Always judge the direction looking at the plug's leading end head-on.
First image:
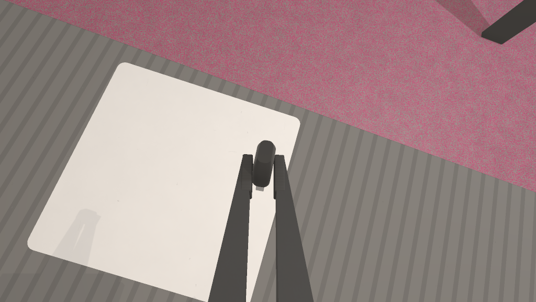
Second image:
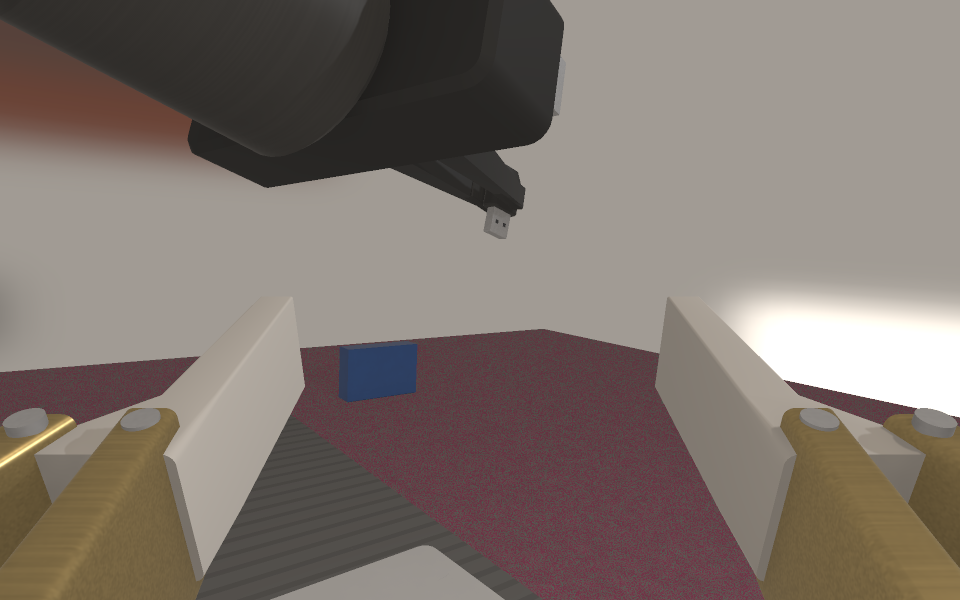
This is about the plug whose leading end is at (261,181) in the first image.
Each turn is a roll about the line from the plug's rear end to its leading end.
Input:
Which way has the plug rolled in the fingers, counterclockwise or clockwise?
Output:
Counterclockwise
